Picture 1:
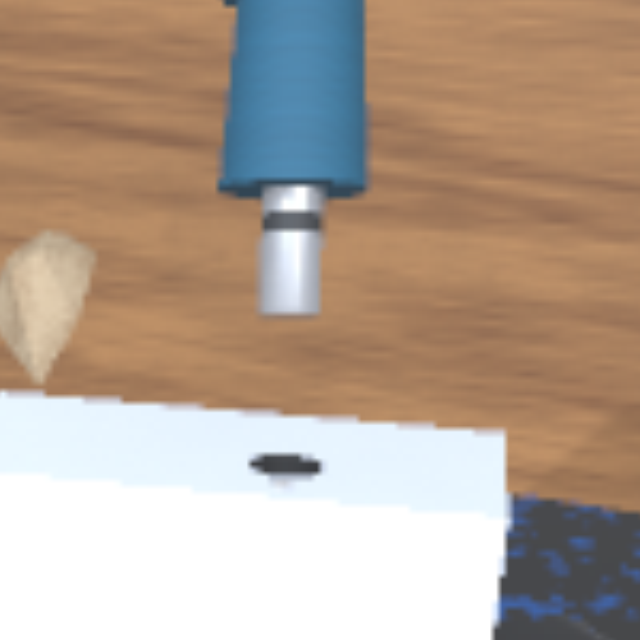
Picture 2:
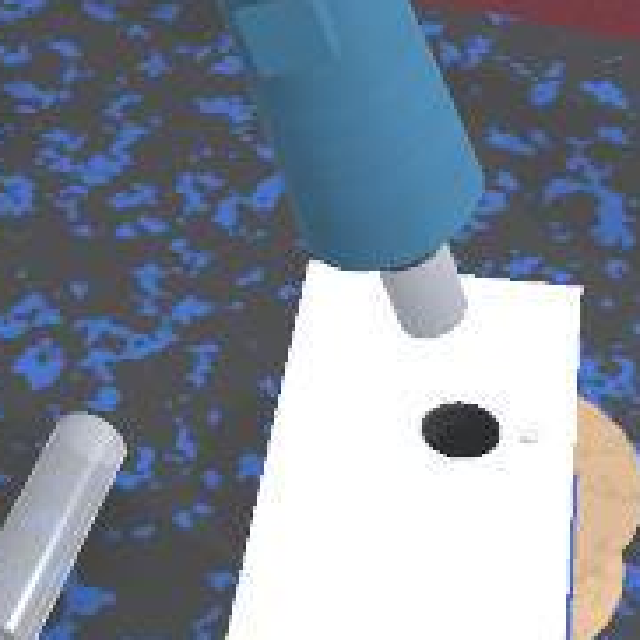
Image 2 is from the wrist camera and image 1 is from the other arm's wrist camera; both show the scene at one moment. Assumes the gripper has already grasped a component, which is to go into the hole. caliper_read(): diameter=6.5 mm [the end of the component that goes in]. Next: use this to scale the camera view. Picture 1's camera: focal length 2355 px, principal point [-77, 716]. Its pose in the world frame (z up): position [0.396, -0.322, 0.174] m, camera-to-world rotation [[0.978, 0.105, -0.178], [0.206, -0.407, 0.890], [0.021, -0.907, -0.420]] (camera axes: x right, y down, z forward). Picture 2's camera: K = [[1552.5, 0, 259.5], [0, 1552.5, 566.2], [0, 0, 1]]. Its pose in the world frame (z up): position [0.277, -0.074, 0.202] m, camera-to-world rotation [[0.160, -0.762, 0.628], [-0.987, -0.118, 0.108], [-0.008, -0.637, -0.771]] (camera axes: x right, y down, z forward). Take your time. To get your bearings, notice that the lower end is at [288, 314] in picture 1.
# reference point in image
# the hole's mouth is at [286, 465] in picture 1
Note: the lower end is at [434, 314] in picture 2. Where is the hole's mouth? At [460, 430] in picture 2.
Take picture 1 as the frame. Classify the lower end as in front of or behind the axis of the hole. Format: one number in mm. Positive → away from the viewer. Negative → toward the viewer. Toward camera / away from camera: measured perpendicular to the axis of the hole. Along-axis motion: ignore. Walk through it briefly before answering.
Picture 1: lower end at [288, 314], hole at [286, 465]
Picture 2: lower end at [434, 314], hole at [460, 430]
Let g be the gap along the axis, d the offset away from picture 1's camera, and s the offset to the right in picture 1
s ≈ -1.2 mm
In picture 1 it looks 16.0 mm out along the axis: 0.95 g + 0.31 d = 16.0
In picture 2 it looks -3.7 mm across the axis (right is positive): -1.0 d - 0.05 s = -3.7
Solving: g = 15.6 mm, d = 3.8 mm
Answer: 3.8
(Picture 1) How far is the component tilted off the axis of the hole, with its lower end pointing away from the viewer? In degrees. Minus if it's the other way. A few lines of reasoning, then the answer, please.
If it were straight, the component would be seen about 75° from end-on
It's seen about 95° from end-on
Its upper end leans 95 - 75 = 20° away from the viewer, so its lower end points toward the viewer
Answer: -20
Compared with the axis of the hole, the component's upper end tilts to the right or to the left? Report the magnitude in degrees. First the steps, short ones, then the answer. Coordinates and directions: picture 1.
Lower end at [288, 314]
30 mm back along its center line: [298, 29]
If it were straight, that would be at [314, 25]
The difference has a component of 15.3 px to the left
At about 9.73 px/mm, that's 15.3 / 9.73 = 1.6 mm
Its upper end leans asin(1.6 / 30) = 3° that way, so its lower end points to the right
Answer: 3 degrees left
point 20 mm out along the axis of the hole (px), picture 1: [302, 283]
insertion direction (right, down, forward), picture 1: [-0.02, 0.91, 0.42]
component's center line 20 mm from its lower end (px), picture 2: [366, 140]
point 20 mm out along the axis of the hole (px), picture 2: [481, 270]
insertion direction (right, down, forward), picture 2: [0.01, 0.64, 0.77]
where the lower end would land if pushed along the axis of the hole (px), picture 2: [421, 435]
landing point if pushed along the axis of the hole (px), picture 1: [276, 454]
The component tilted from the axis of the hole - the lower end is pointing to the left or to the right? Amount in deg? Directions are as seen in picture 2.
20 degrees right
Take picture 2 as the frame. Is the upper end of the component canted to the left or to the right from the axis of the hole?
left
